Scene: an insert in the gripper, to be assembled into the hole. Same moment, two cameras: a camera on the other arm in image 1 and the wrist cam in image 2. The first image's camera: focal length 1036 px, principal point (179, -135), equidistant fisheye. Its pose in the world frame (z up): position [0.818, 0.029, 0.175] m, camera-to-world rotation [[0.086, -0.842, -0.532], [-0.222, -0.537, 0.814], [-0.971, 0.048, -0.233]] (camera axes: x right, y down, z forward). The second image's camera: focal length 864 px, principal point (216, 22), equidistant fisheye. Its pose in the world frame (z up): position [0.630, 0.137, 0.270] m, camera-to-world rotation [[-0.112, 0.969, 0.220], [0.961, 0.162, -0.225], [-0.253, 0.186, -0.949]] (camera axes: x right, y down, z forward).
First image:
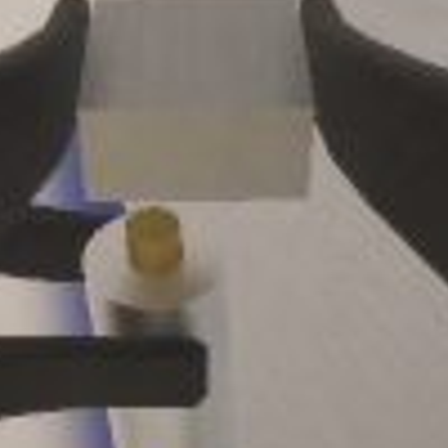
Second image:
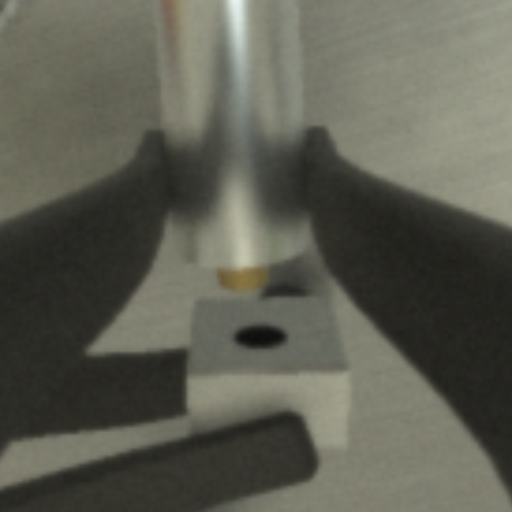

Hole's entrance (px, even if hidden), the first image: (177, 146)
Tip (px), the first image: (152, 223)
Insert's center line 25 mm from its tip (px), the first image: (165, 338)
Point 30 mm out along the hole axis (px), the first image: (180, 291)
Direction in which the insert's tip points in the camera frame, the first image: [-0.07, -0.92, -0.37]
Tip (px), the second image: (243, 282)
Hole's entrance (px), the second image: (260, 336)
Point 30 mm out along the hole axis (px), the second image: (259, 171)
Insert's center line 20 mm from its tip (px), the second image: (236, 164)
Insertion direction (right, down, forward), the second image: [0.02, 0.99, 0.11]
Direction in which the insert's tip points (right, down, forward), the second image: [0.06, 1.00, 0.06]
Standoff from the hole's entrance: 12.2 mm
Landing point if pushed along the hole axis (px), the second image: (244, 347)
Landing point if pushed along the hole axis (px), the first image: (149, 160)
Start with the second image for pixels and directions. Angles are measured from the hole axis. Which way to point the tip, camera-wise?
Away from the camera.
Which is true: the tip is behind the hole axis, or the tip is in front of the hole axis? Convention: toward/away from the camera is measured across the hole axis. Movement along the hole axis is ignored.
In front
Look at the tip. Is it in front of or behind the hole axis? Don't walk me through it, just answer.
In front
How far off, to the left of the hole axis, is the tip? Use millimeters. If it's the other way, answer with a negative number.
2.8
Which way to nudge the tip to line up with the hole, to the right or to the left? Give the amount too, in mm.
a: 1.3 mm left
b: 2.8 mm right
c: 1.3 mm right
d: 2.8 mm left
b
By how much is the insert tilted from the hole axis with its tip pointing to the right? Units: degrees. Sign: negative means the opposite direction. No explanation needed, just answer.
2
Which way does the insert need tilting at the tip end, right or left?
Left
